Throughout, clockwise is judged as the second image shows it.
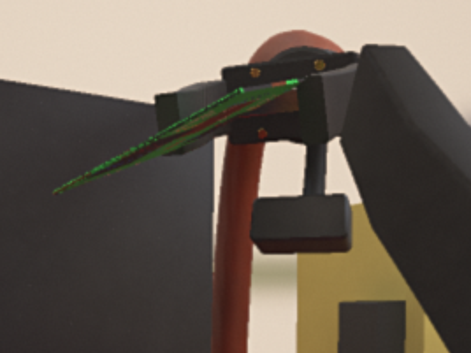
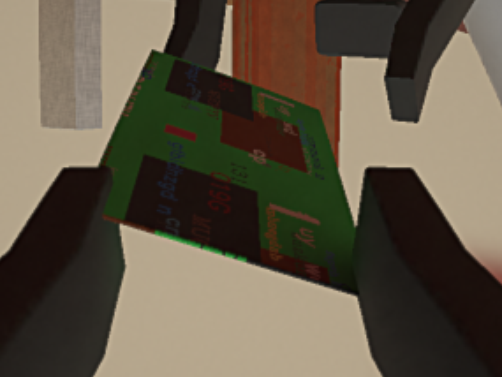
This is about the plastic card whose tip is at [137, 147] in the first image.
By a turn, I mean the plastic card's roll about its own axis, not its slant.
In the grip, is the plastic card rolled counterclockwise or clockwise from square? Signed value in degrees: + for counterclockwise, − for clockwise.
-21.3

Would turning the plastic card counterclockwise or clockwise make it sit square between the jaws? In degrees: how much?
Counterclockwise, 21.3 deg

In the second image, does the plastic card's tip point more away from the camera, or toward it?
Away
